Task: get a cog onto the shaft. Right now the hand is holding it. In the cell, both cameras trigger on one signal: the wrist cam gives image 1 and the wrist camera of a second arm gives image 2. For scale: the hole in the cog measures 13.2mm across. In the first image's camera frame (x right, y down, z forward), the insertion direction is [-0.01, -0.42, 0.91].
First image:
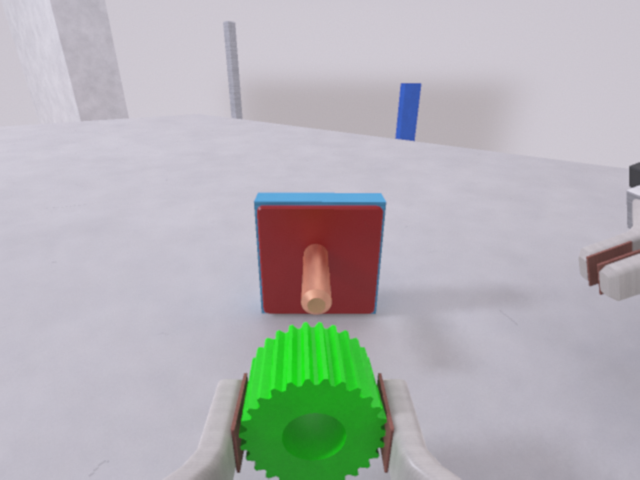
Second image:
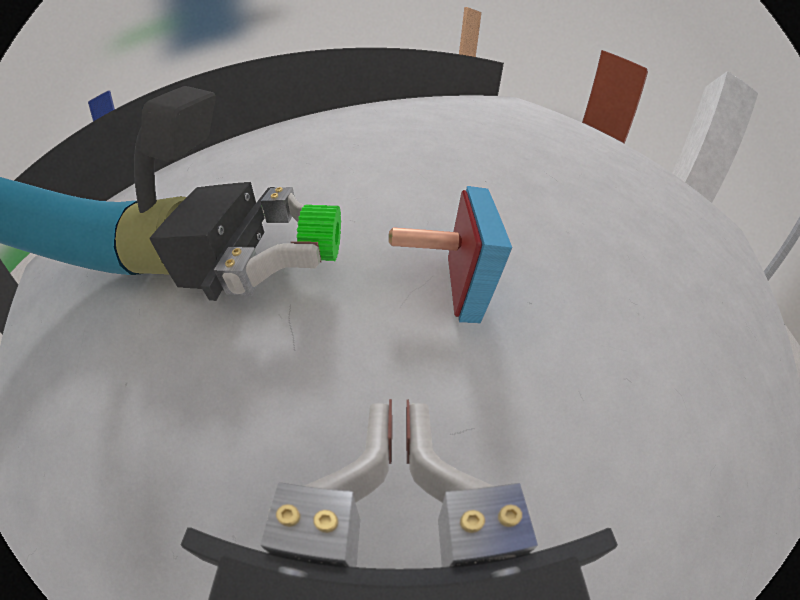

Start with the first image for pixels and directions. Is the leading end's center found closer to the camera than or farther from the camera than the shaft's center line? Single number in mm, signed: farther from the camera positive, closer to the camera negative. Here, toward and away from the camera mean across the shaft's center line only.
1
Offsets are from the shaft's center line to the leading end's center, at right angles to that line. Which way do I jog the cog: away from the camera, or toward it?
toward
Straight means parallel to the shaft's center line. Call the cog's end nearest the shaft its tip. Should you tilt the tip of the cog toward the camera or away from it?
toward
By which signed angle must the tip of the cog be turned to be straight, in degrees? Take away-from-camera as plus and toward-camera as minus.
-3°
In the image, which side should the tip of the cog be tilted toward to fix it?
Right
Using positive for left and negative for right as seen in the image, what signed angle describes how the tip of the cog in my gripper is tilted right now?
2°
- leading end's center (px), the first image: (310, 372)
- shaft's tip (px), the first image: (316, 305)
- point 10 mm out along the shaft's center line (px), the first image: (316, 325)
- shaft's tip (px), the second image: (388, 236)
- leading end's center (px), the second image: (337, 233)
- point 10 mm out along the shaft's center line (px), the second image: (369, 235)
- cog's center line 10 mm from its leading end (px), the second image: (319, 232)
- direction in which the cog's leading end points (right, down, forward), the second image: [0.99, 0.07, 0.09]
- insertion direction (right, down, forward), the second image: [1.00, 0.06, 0.02]
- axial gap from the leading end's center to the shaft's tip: 28 mm
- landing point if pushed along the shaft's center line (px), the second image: (388, 235)
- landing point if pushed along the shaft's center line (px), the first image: (311, 307)
